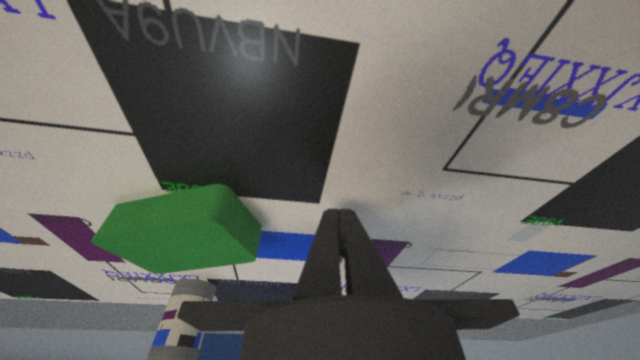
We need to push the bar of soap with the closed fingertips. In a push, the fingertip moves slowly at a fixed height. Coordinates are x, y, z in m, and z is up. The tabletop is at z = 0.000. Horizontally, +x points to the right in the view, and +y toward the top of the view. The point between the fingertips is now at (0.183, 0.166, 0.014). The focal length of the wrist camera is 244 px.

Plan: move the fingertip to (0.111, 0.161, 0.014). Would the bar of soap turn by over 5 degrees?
Yes.

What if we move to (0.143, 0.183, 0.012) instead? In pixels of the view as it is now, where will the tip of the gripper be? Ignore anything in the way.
(261, 190)
